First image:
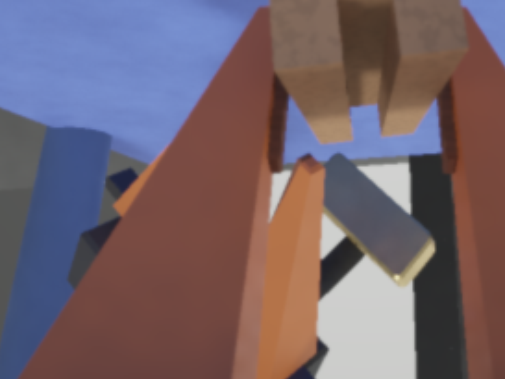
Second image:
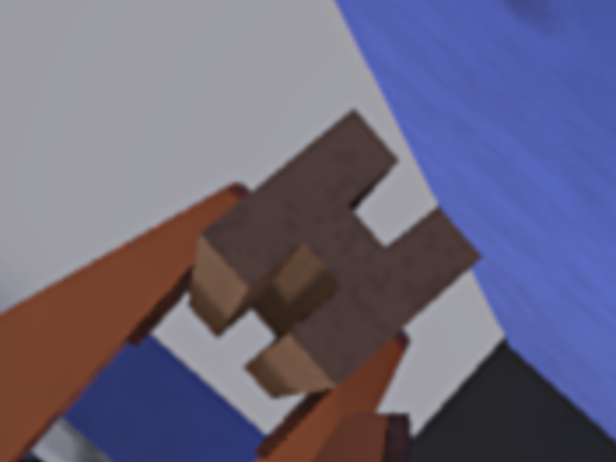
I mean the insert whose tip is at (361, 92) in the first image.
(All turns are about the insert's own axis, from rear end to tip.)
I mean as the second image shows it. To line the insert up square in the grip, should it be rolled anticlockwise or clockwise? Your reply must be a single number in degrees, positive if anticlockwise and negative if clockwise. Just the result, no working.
6
